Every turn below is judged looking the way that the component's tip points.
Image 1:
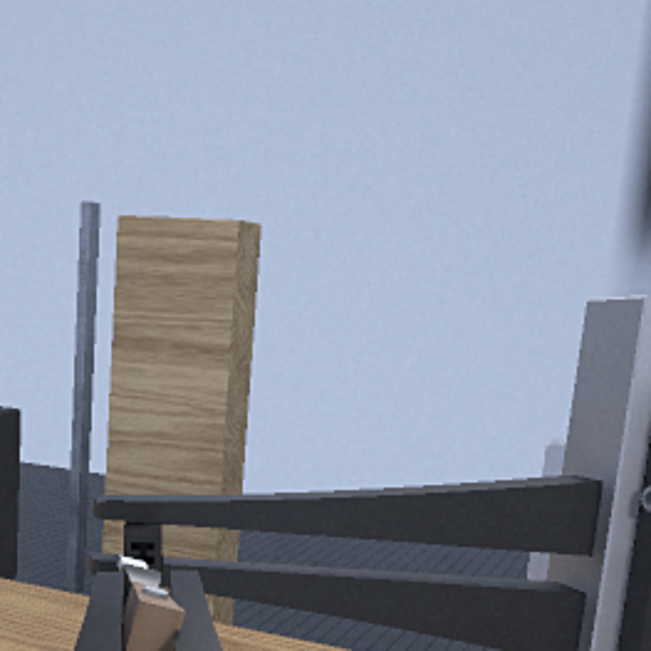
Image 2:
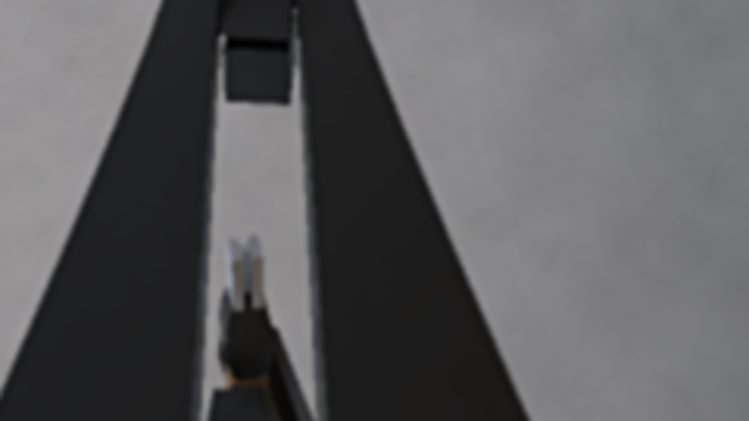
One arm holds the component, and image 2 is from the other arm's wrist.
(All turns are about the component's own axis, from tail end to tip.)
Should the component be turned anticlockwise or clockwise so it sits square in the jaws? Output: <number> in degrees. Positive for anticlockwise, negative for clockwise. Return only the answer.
16

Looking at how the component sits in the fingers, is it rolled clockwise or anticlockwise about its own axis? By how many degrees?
clockwise, 16 deg
